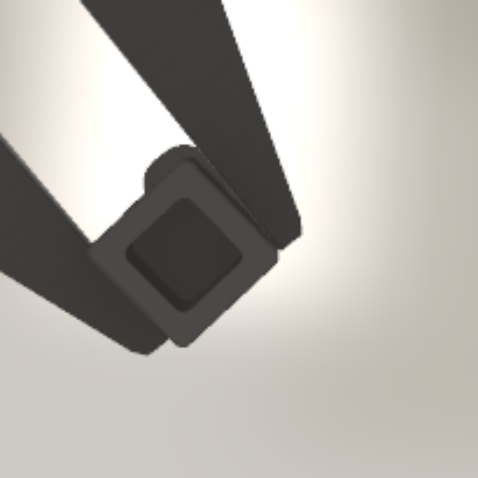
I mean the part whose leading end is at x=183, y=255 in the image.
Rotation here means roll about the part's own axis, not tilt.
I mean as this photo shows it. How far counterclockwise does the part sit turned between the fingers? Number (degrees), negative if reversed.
5

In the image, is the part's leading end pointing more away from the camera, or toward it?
toward
